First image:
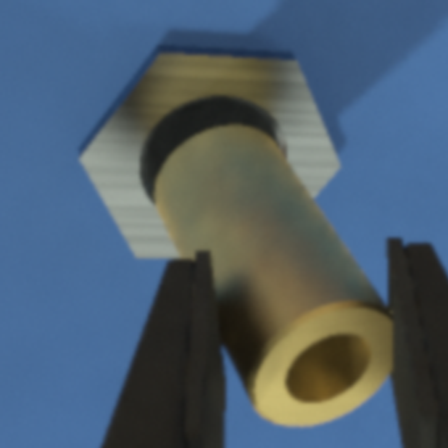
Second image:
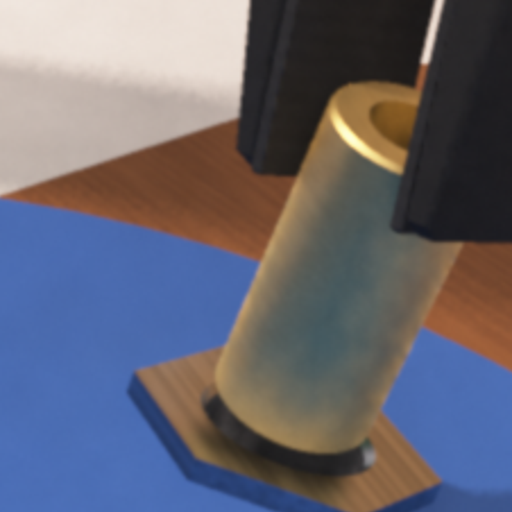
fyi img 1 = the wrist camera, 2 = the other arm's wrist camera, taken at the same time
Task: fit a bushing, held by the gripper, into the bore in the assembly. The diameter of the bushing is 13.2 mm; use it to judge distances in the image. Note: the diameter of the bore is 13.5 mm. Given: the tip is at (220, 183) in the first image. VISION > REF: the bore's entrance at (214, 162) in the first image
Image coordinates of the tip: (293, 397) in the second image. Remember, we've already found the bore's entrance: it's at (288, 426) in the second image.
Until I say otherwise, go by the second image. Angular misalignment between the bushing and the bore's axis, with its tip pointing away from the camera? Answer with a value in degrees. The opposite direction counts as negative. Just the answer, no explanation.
11
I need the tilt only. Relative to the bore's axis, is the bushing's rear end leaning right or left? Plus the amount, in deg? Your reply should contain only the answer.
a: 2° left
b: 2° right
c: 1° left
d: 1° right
b
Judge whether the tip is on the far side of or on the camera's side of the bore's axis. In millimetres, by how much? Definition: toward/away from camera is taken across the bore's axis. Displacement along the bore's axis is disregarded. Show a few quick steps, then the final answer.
The second image: tip at (293, 397), bore at (288, 426)
The first image: tip at (220, 183), bore at (214, 162)
Let g be the gap along the axis, d the offset away from the second image's camera, and s the offset to the right in the second image
s ≈ -0.5 mm
In the second image it looks 2.3 mm out along the axis: 0.91 g + 0.4 d = 2.3
In the first image it looks 2.1 mm out along the axis: 0.52 g - 0.73 d - 0.45 s = 2.1
Solving: g = 2.8 mm, d = -0.6 mm
So: Camera's side, 0.6 mm
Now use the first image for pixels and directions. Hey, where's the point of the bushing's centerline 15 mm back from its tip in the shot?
(277, 282)
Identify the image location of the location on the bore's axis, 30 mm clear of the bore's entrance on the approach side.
(281, 360)
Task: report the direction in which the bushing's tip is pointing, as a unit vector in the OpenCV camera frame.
[-0.36, -0.53, 0.77]
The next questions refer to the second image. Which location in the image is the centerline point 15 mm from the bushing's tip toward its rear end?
(362, 247)
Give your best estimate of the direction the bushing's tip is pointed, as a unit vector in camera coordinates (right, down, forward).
[-0.28, 0.75, 0.60]
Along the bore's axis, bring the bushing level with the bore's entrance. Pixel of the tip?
(281, 426)
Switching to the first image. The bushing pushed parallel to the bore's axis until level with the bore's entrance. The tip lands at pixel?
(215, 169)
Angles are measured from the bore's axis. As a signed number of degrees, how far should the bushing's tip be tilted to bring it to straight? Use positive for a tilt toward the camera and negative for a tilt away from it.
-8°
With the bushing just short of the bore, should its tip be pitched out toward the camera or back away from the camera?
Back away from the camera
